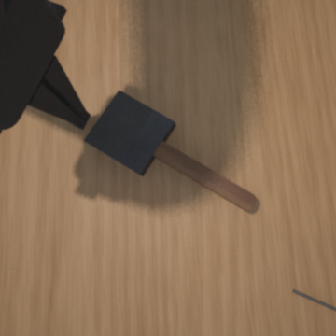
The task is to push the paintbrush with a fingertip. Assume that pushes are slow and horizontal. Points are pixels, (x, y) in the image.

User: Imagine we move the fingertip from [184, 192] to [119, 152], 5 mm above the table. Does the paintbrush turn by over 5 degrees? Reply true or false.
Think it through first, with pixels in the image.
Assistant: In the image, it goes mostly left.
The center of mass is at [156, 147].
The push's line passes below the center of mass.
Pushing left, below the center of mass, turns it clockwise.
Answer: true
